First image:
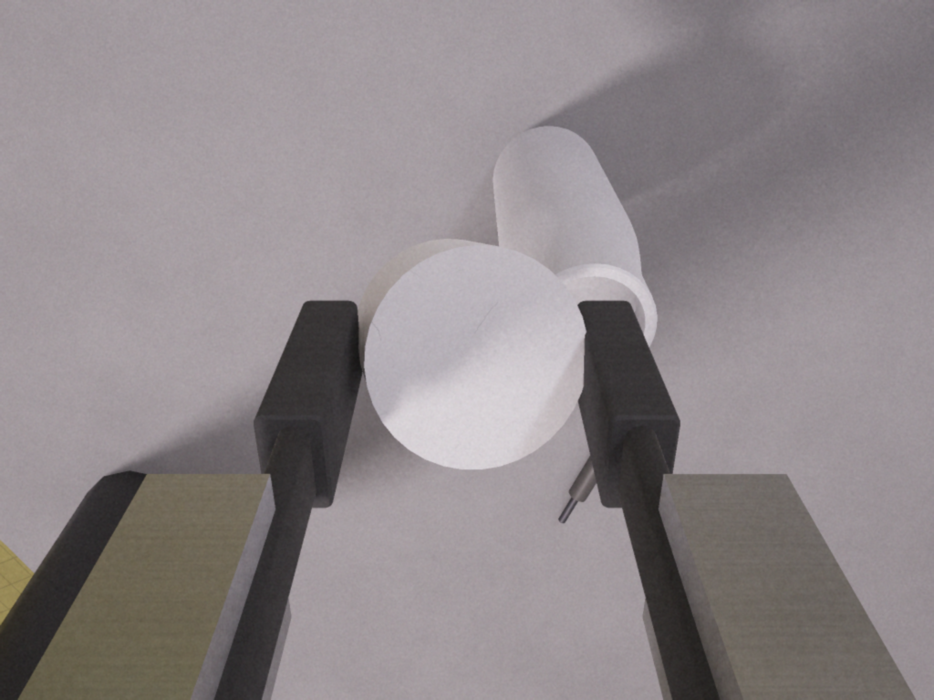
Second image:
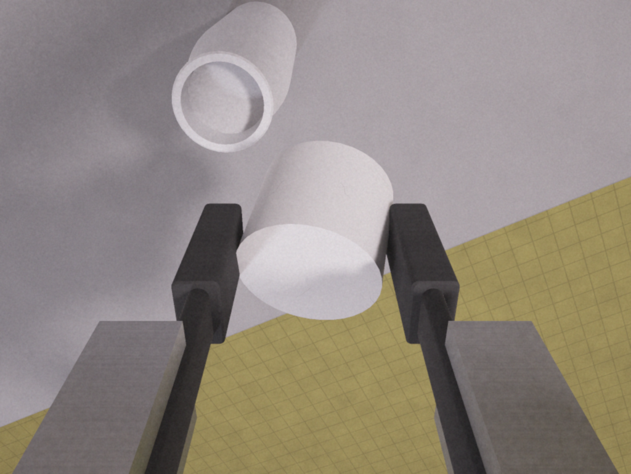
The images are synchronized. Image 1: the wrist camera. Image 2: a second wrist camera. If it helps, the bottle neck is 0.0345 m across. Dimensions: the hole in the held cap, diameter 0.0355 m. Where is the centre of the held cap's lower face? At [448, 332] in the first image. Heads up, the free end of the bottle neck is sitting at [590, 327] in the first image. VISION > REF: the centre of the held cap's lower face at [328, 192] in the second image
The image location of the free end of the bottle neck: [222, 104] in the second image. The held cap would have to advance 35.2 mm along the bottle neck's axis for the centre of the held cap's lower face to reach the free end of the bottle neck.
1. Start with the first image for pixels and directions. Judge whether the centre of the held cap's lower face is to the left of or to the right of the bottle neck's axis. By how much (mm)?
Left, 32.2 mm

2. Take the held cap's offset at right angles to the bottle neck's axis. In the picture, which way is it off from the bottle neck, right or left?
left

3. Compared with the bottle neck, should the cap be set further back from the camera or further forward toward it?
Further back

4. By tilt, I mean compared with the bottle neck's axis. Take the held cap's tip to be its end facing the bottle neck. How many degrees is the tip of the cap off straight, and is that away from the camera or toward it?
17°, away from the camera

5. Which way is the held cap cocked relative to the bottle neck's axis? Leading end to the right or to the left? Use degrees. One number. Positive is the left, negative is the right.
+14

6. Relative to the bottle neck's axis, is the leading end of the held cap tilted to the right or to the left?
Left
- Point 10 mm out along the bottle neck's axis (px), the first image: [595, 345]
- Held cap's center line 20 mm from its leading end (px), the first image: [466, 348]
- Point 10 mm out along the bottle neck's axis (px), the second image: [217, 112]
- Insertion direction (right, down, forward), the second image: [0.00, -0.48, 0.88]
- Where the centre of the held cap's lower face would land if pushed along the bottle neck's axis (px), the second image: [326, 152]
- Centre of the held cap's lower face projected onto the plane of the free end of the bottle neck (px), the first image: [451, 265]

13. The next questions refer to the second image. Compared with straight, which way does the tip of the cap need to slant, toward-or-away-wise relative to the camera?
Away from the camera

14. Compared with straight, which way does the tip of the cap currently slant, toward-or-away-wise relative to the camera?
Toward the camera
